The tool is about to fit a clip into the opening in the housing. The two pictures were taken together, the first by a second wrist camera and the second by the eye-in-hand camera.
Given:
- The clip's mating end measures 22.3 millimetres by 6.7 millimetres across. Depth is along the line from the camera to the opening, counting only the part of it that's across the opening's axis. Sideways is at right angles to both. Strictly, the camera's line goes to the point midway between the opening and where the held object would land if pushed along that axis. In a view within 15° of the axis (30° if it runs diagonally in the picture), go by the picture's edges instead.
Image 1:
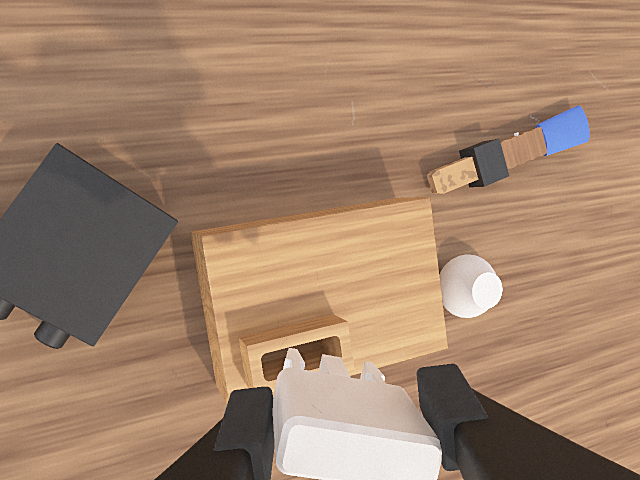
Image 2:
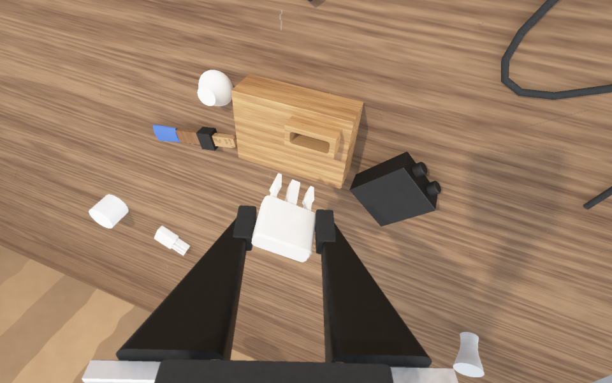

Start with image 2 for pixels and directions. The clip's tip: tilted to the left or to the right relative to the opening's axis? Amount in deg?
left, 13 degrees
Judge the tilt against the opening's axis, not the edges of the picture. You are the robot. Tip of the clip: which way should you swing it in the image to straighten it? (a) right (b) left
a
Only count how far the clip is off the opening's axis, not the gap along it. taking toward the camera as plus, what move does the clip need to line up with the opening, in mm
+5 mm
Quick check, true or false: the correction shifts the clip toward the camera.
True
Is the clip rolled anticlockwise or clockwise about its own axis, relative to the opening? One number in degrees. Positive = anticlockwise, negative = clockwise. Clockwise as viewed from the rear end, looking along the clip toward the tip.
-20
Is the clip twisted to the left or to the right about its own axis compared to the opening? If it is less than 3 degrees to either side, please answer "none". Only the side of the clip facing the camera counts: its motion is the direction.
right
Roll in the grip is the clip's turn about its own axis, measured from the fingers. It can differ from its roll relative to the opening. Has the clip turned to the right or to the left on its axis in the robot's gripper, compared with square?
right
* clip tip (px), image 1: [328, 369]
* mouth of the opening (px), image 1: [302, 358]
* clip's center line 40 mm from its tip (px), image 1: [361, 456]
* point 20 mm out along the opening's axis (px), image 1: [328, 379]
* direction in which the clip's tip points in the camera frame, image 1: [-0.11, -0.11, 0.99]
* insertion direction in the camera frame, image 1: [-0.35, -0.06, 0.93]
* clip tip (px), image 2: [294, 184]
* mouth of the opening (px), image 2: [309, 142]
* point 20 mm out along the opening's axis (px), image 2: [295, 164]
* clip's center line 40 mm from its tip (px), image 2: [281, 248]
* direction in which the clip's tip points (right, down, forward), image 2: [0.11, -0.70, 0.71]
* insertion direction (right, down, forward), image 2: [0.35, -0.65, 0.67]
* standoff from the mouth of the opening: 29 mm
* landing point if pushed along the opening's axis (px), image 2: [313, 152]
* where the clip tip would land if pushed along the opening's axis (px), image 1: [290, 340]
